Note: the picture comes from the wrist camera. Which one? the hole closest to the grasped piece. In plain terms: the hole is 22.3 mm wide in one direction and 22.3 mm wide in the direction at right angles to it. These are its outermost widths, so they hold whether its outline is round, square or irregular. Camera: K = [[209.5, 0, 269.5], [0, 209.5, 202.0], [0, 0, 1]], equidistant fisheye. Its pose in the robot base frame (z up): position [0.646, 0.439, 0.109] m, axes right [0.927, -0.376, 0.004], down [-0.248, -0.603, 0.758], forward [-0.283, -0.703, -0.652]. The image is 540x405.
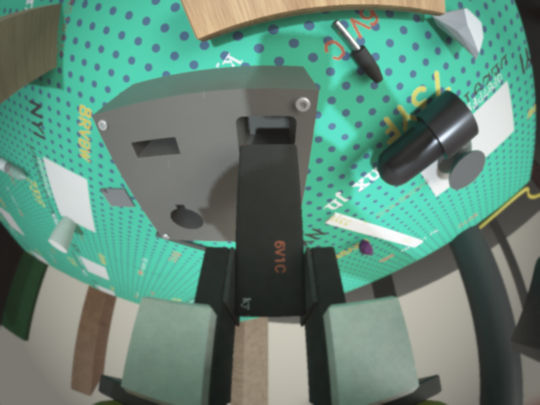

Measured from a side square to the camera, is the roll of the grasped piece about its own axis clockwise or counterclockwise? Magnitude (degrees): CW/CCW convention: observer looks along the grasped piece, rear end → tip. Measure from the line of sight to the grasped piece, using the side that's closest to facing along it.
0°
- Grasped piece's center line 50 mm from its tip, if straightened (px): (268, 292)
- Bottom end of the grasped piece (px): (268, 158)
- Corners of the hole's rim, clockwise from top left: (235, 116), (297, 116), (293, 163), (240, 164)

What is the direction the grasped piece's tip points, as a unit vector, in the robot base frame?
[0.13, 0.34, -0.93]
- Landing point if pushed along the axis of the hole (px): (268, 150)
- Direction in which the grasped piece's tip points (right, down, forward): [-0.01, -0.94, 0.33]

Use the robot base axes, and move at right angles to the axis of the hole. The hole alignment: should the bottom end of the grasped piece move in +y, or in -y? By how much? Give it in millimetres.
+y, 4.4 mm

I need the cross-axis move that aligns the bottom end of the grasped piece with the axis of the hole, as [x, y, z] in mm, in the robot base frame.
[1.0, 4.4, 0.0]
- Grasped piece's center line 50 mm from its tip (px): (270, 297)
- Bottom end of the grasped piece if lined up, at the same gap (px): (266, 149)
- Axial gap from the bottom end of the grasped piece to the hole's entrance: 5.1 mm
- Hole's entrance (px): (266, 141)
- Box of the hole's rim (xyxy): [235, 116, 297, 164]
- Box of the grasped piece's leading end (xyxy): [240, 144, 296, 170]

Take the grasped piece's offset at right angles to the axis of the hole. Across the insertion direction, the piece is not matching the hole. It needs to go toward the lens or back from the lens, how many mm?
Toward the lens, 4.5 mm.

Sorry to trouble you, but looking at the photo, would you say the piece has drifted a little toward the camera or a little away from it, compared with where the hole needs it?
away

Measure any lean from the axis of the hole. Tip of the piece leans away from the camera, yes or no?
No

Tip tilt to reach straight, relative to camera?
21° away from the camera.
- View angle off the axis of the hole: 33°

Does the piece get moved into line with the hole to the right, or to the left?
left

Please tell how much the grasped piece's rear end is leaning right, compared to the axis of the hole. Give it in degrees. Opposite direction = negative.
1
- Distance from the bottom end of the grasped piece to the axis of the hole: 4.5 mm
